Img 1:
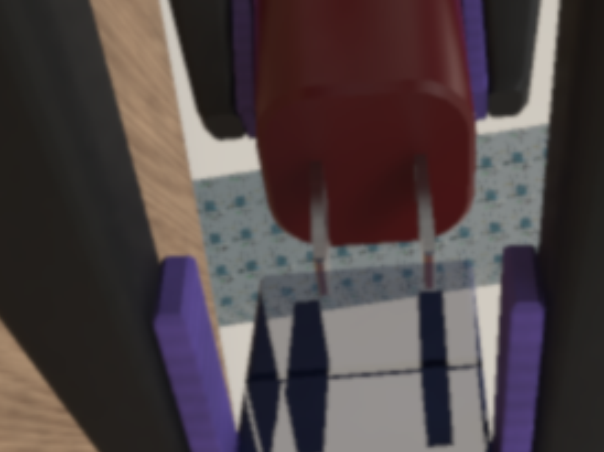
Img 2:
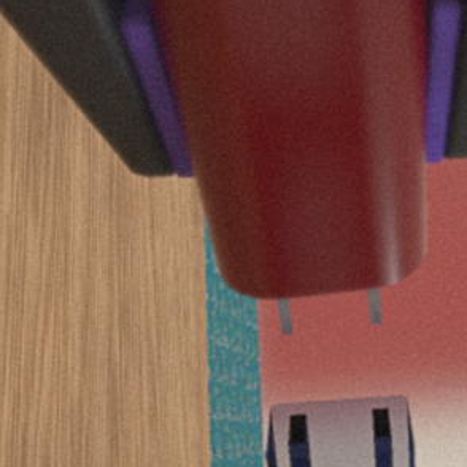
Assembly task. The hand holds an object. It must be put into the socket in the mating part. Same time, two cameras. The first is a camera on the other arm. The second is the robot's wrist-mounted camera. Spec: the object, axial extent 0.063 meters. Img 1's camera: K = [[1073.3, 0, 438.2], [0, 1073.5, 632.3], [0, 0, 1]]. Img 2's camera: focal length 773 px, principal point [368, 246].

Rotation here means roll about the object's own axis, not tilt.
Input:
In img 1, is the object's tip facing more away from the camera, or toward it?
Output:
Toward
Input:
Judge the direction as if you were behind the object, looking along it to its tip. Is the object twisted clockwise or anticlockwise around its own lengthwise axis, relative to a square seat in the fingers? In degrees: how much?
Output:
Anticlockwise, 3 degrees
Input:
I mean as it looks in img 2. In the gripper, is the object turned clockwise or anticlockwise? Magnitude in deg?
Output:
Anticlockwise, 3 degrees
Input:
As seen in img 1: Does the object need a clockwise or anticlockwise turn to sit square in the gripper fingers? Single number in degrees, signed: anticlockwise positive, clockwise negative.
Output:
+3
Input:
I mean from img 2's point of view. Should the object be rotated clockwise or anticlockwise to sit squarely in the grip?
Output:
Clockwise
